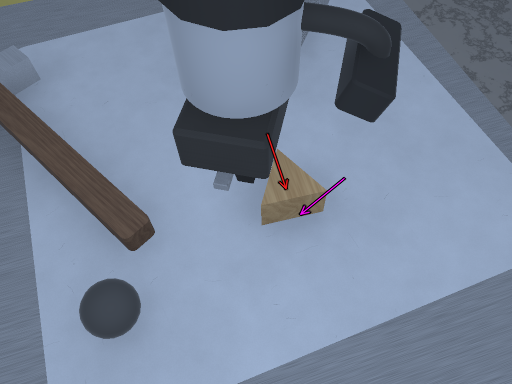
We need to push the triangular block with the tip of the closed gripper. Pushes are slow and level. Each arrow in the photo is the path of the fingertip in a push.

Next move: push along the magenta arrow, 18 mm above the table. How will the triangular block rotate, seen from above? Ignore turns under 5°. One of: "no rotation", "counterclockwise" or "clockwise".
clockwise

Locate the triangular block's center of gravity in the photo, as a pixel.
(287, 191)
